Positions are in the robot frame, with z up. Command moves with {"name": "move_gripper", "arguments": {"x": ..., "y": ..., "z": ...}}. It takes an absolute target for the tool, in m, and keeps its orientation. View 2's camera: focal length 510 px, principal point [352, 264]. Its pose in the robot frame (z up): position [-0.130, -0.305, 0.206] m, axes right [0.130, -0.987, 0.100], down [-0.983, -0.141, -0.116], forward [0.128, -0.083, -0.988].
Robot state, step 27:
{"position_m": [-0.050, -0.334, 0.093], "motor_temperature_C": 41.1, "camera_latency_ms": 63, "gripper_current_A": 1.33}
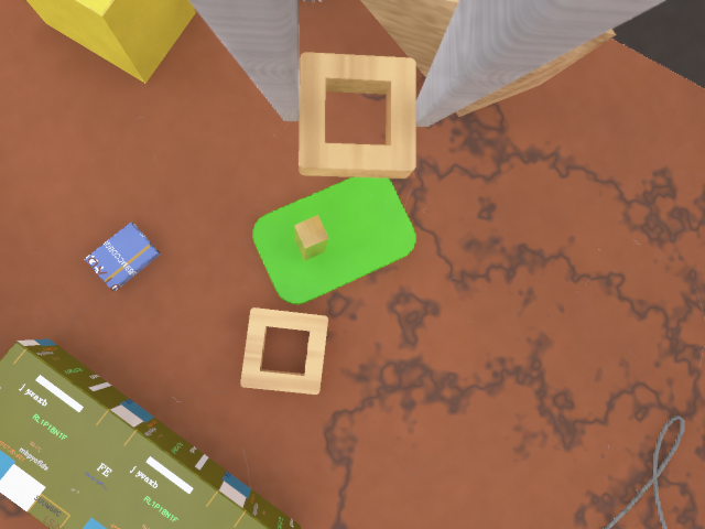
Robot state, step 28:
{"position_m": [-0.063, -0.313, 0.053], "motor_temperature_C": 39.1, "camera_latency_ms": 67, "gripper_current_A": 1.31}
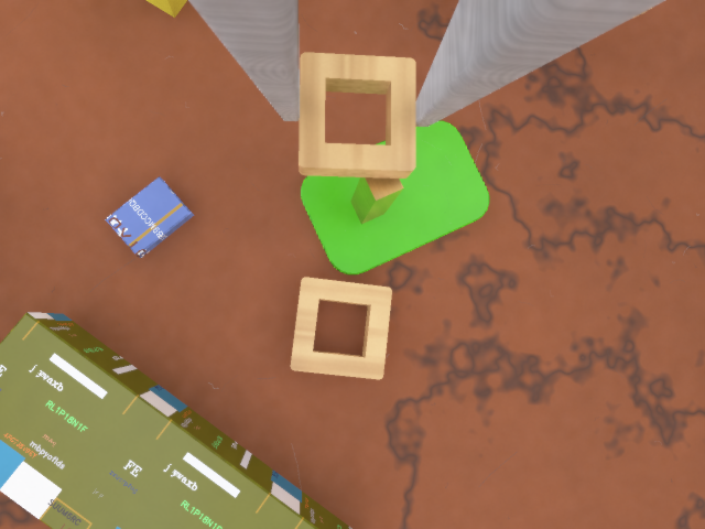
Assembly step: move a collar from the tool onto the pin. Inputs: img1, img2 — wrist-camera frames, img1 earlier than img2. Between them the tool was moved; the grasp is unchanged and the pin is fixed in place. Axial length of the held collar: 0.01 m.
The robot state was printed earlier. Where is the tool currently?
[-0.063, -0.313, 0.053]
